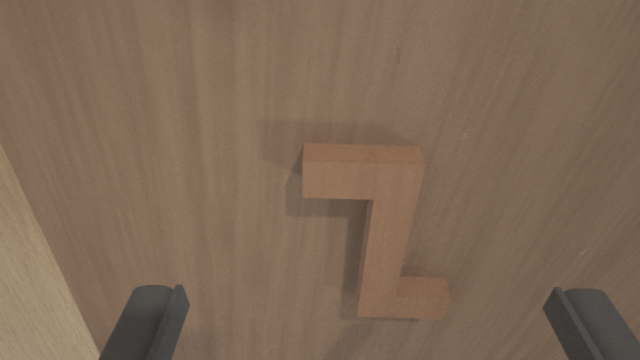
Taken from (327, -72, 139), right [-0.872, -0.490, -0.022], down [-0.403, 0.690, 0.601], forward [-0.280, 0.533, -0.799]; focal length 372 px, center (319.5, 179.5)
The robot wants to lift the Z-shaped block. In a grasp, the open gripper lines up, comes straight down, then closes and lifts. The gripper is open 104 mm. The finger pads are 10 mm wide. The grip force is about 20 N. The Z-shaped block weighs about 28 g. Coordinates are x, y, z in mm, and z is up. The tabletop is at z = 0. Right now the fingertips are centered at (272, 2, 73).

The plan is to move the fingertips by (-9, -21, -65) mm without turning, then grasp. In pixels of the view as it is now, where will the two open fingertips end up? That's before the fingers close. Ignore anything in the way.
(272, 138) and (529, 137)

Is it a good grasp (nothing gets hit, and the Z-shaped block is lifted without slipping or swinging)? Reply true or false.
false
